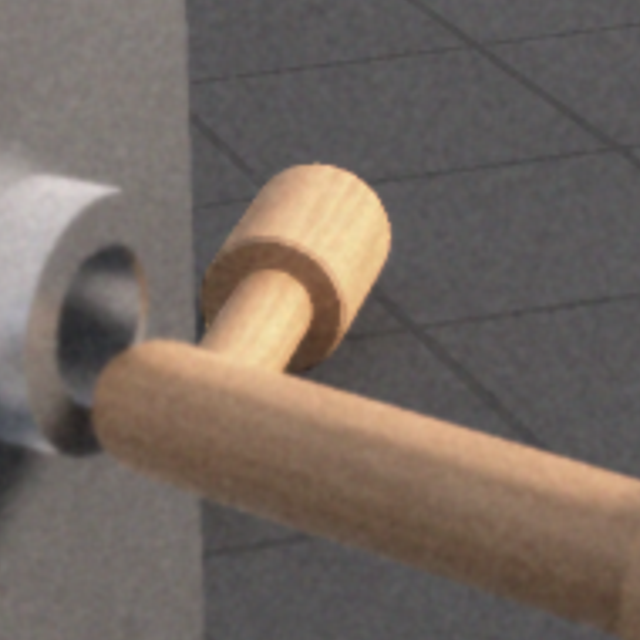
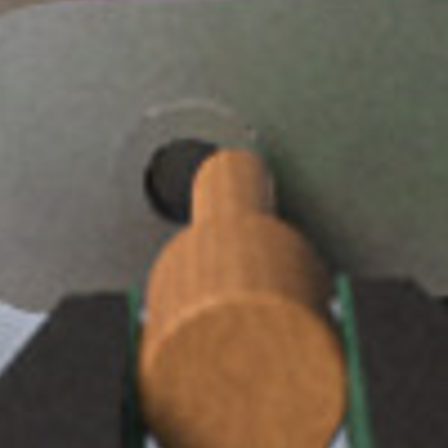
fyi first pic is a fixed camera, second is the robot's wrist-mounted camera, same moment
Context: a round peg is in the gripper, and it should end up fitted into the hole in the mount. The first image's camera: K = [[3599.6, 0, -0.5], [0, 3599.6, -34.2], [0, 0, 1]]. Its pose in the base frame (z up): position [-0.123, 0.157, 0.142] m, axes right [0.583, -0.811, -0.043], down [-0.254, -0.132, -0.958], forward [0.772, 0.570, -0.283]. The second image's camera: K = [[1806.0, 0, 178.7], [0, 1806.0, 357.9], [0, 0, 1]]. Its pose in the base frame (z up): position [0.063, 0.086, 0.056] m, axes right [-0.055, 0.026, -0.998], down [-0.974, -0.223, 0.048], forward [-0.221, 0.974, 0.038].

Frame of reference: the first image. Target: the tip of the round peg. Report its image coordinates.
[109, 393]
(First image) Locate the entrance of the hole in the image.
[102, 324]
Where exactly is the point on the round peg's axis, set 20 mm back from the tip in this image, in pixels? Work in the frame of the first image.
[380, 479]
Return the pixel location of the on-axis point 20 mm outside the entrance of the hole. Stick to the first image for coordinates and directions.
[397, 391]
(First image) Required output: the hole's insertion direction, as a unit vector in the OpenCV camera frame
[-0.81, -0.13, 0.57]
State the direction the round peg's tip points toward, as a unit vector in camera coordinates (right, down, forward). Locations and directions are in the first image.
[-0.74, -0.16, 0.65]
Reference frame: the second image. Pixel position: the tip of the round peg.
[233, 180]
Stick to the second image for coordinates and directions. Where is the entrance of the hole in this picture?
[190, 183]
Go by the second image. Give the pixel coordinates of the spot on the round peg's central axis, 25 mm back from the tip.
[236, 247]
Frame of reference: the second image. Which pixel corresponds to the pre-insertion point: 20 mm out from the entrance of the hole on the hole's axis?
[186, 211]
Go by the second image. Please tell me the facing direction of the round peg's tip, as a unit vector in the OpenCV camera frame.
[0.02, -0.33, 0.94]
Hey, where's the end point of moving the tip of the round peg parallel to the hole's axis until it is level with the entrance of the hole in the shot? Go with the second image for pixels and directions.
[233, 180]
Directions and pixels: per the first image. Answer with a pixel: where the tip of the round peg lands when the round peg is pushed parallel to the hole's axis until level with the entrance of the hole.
[106, 392]
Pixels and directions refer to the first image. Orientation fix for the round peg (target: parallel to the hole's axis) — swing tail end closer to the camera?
No
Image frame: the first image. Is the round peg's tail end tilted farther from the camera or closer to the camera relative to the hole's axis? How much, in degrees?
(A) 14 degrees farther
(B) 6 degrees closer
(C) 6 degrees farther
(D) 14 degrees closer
B
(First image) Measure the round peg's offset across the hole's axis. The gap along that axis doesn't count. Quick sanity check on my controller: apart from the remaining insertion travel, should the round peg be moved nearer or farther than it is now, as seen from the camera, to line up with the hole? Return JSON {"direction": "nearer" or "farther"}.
{"direction": "nearer"}
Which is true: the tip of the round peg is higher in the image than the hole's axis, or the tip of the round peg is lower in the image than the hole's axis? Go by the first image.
Lower
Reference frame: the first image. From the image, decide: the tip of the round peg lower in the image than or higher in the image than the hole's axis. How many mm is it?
3.9 mm lower
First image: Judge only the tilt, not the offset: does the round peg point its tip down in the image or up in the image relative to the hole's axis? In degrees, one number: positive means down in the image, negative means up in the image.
-3
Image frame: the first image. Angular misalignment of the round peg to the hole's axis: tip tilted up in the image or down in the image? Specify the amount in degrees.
3 degrees up
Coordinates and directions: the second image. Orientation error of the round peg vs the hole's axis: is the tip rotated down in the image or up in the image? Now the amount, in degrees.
7 degrees up
